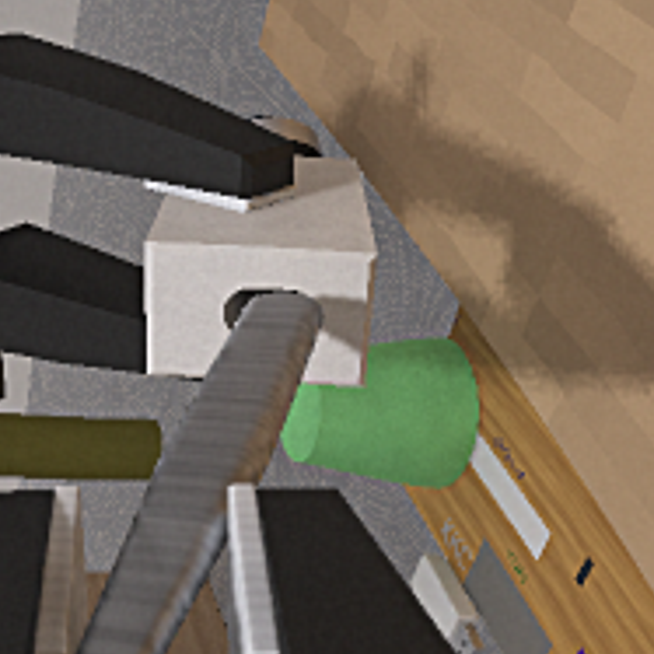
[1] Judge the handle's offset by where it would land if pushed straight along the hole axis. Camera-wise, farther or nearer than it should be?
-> Nearer
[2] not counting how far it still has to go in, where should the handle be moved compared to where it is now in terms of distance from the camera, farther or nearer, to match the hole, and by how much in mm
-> farther, 5 mm
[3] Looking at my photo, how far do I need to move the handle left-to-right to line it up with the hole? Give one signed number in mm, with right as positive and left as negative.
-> -3 mm
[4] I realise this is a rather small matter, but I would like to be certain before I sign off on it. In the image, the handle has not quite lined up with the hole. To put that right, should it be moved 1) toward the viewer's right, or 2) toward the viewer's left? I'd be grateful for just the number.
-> 2
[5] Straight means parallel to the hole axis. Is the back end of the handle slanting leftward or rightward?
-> It slants leftward.
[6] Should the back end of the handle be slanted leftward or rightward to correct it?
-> It should be slanted rightward.
